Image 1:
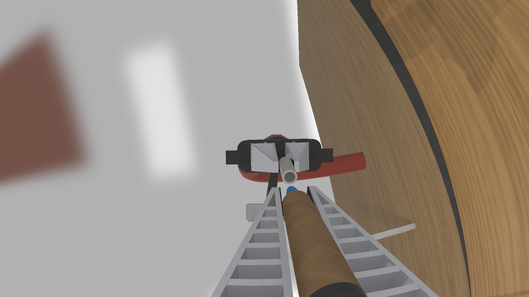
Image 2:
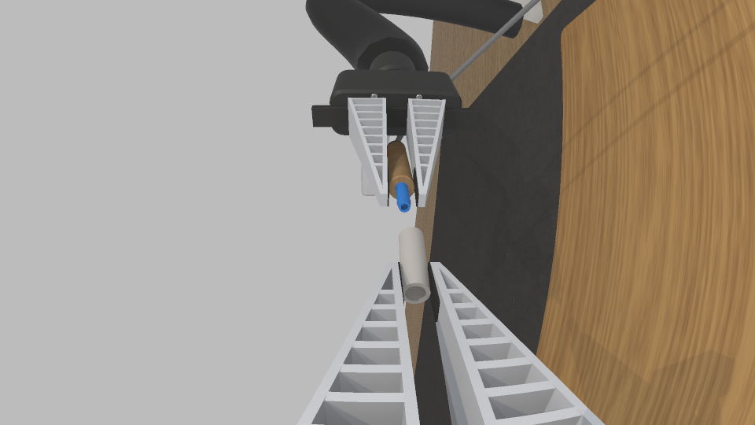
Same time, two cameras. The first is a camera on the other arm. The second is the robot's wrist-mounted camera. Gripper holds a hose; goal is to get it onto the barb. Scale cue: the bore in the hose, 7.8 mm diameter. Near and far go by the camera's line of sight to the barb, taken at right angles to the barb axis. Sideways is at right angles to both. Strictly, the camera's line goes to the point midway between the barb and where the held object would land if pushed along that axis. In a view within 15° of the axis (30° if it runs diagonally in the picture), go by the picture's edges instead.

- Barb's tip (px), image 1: x=291, y=190
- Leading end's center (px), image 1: x=289, y=177
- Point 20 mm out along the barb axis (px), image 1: x=288, y=182
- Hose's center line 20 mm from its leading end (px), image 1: x=286, y=168
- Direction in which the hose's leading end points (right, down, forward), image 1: [0.02, 0.23, -0.97]
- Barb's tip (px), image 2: x=404, y=207
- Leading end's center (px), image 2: x=411, y=236
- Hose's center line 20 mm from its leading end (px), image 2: x=413, y=266
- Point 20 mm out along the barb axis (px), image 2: x=407, y=225
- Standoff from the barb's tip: 25.0 mm
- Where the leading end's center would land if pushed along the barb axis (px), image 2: x=407, y=212
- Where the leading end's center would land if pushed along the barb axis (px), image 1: x=293, y=186

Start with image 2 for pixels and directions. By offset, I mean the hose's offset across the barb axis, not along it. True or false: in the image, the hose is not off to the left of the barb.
True

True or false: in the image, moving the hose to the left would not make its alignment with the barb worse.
True

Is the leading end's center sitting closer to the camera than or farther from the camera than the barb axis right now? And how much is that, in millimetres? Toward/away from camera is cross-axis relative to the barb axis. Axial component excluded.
3.0 mm farther

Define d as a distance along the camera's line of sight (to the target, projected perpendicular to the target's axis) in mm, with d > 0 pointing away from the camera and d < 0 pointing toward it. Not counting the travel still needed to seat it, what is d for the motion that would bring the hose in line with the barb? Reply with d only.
-3.0

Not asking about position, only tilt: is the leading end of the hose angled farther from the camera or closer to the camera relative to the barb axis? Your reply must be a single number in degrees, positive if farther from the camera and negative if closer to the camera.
-7

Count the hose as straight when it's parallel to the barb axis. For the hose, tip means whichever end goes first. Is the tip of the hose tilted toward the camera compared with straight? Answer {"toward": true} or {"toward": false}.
{"toward": true}

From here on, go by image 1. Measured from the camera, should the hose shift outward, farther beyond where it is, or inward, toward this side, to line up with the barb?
Outward
